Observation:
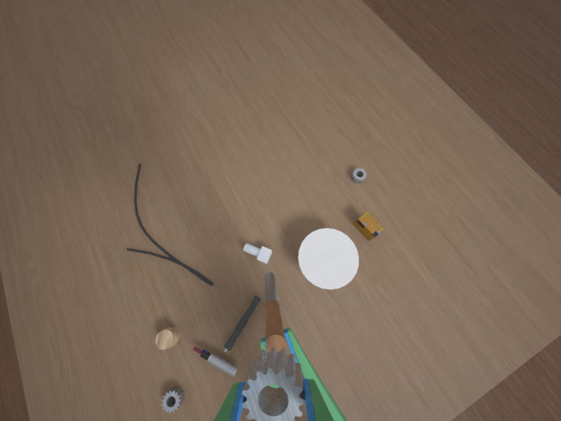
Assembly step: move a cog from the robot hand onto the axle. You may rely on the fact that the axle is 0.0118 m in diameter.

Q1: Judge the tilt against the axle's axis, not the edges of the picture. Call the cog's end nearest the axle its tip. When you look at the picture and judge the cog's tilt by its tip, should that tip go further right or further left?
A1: The tip should go further left.

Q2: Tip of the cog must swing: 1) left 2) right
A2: 1

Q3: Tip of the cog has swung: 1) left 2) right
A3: 2

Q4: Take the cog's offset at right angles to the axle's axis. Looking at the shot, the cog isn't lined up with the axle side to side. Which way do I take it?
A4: Right

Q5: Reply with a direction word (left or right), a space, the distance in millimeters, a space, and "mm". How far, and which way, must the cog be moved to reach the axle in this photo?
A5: right 1.3 mm

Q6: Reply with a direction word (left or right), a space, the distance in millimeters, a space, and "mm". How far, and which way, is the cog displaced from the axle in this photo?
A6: left 1.3 mm
